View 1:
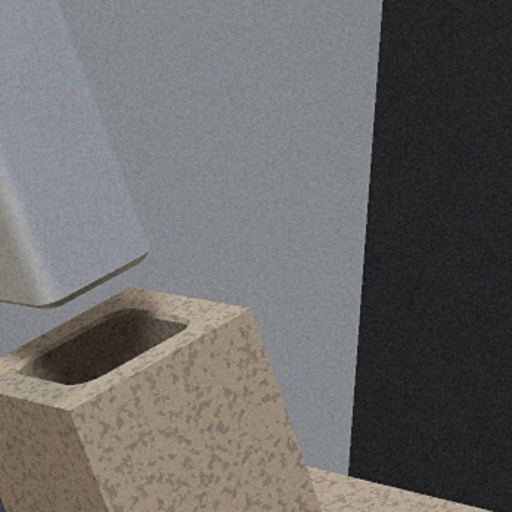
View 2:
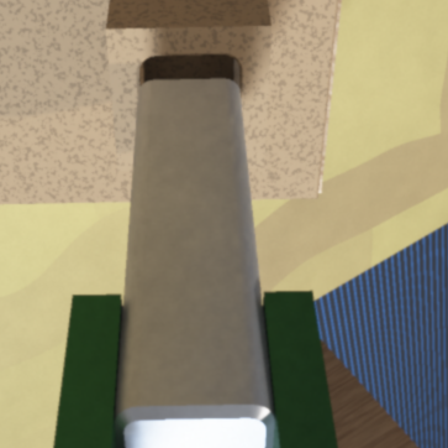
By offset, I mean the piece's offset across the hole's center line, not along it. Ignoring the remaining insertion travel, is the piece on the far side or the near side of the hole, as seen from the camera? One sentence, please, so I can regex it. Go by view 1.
It is on the far side.
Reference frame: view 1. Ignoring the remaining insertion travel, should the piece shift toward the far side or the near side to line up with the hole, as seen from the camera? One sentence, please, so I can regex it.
It should shift toward the near side.
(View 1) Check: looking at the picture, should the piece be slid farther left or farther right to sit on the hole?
Farther right
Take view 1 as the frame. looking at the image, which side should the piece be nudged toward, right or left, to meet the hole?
right
